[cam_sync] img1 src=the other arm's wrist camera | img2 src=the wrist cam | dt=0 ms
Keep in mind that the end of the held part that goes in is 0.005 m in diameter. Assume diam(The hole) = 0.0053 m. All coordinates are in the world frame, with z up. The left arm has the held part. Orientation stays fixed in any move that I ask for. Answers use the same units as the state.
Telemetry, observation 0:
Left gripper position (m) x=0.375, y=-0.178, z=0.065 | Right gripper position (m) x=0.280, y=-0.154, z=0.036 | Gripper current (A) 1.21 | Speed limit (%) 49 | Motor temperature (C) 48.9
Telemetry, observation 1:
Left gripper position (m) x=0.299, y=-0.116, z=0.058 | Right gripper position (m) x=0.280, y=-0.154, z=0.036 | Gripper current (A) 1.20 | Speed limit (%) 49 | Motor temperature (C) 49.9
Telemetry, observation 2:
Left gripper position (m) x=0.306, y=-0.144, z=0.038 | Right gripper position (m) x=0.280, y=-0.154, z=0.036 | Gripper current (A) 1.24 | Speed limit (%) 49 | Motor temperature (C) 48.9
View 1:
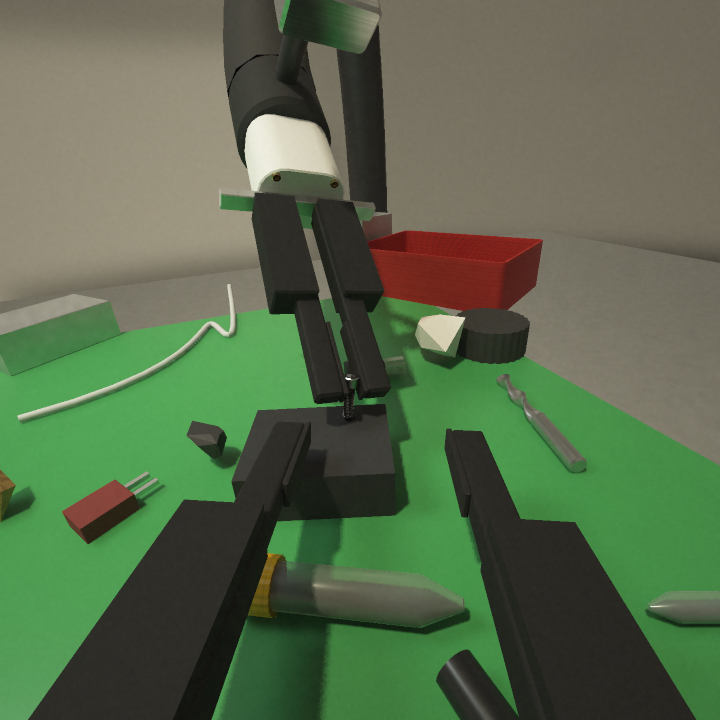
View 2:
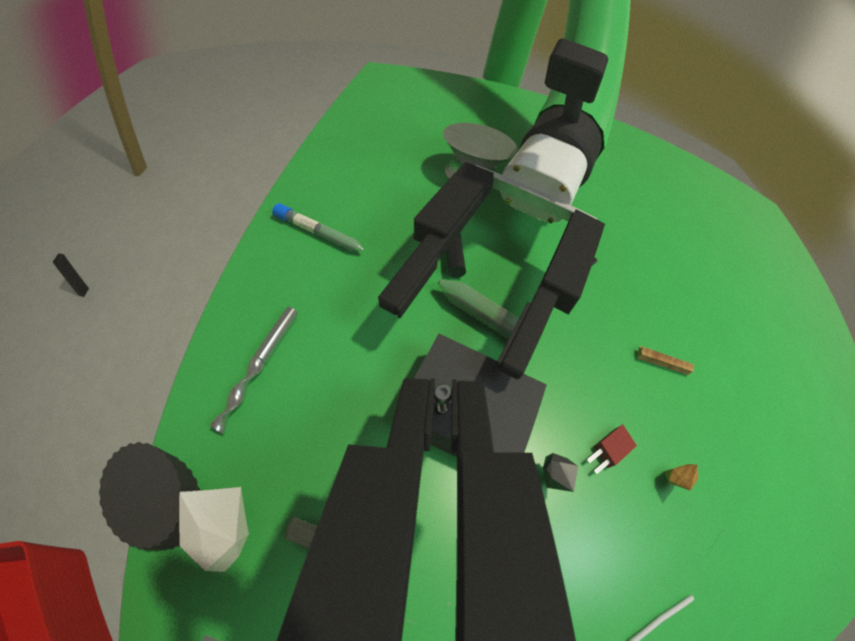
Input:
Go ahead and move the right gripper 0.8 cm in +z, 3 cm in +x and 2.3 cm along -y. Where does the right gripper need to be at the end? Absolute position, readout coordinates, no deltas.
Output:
x=0.310, y=-0.177, z=0.044
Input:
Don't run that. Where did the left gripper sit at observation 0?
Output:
x=0.375, y=-0.178, z=0.065
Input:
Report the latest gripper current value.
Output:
1.24 A
